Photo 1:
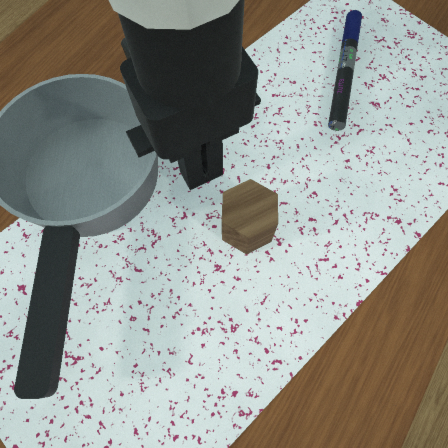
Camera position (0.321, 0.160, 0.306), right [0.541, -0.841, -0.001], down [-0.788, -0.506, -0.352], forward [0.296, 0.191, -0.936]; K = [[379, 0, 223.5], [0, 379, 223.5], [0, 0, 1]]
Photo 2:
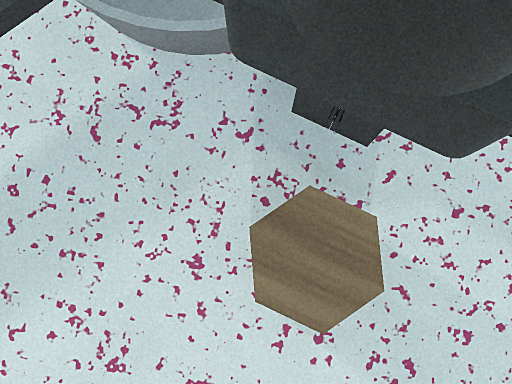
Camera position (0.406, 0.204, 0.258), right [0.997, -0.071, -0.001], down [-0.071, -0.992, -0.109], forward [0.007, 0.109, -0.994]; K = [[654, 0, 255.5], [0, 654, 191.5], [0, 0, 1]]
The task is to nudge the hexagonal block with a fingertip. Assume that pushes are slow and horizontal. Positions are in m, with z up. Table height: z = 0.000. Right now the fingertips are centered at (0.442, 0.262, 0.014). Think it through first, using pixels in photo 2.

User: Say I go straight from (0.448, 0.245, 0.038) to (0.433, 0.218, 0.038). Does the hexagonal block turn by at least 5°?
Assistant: Center of mass: (310, 259)
Path: (370, 137) to (332, 219)
The line of the push goes through the center of mass.
That leaves almost no lever to turn it.
Answer: No.
